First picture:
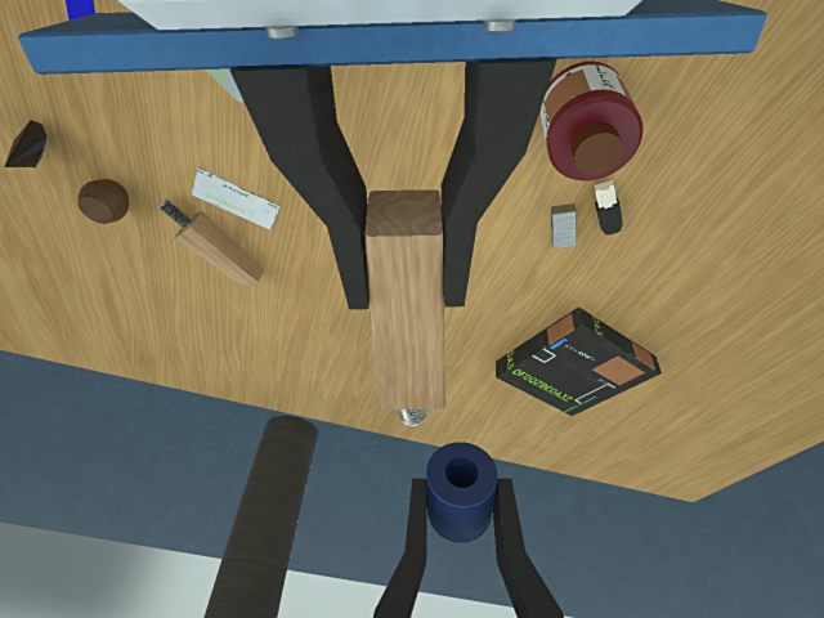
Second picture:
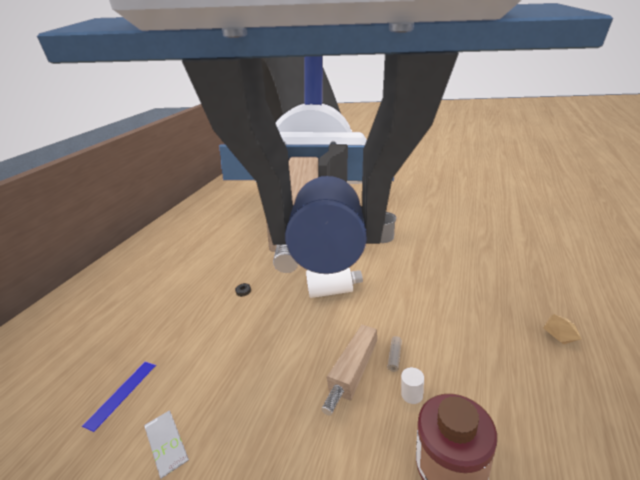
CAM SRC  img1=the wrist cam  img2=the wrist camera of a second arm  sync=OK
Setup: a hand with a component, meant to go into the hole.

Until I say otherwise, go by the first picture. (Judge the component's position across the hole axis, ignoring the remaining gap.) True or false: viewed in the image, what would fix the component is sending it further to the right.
True

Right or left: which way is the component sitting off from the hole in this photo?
left

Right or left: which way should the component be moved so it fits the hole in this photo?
right

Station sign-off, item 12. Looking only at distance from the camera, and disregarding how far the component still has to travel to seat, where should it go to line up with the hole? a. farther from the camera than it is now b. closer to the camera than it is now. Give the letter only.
b

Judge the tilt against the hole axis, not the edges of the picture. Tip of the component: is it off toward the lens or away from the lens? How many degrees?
Away from the lens, 8°

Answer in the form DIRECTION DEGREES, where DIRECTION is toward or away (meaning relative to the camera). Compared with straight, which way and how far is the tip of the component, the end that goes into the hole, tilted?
away 8

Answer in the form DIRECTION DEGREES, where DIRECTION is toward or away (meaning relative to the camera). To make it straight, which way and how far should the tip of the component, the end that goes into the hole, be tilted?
toward 8
